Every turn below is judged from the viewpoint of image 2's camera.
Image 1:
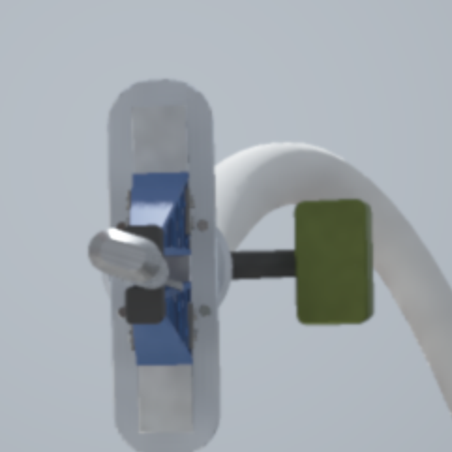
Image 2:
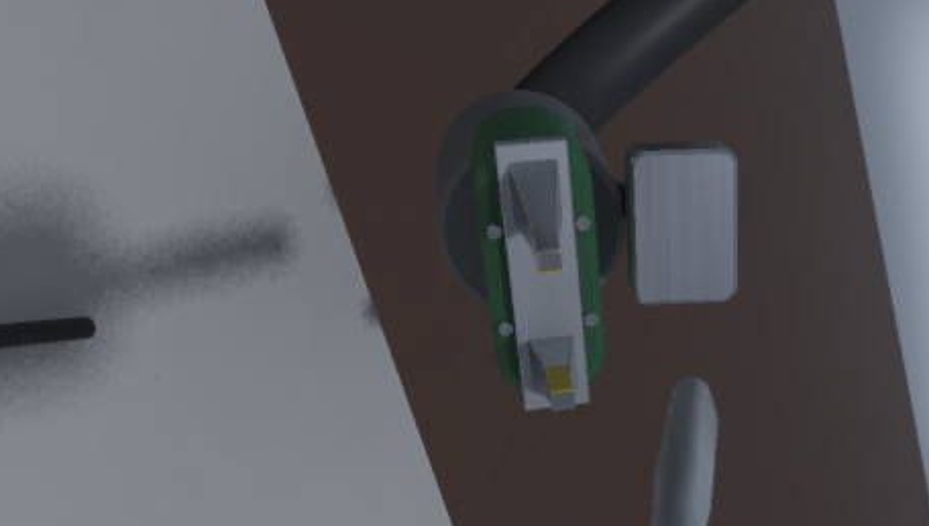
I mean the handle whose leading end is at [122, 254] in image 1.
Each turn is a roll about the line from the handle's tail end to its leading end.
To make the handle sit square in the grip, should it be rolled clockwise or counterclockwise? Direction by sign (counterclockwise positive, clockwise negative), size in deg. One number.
-17
